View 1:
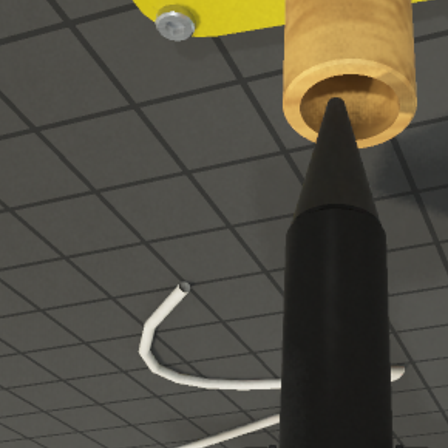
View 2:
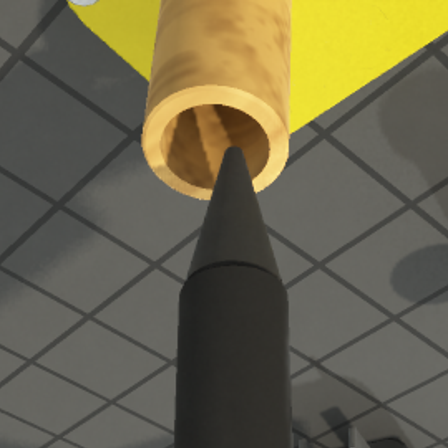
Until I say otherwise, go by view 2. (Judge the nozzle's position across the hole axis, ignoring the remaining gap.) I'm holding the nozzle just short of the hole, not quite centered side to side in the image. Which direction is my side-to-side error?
Rightward.

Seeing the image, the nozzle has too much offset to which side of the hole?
The right

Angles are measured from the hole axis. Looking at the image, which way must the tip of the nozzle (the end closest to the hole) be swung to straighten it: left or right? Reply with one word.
right

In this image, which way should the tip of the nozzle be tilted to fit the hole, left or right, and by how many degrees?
Right, 3 degrees

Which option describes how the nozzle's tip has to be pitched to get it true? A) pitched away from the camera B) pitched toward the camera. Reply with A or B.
A

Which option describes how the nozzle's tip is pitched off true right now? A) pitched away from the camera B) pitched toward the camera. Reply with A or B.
B

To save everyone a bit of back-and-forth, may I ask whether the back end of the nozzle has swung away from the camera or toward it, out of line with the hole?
Away
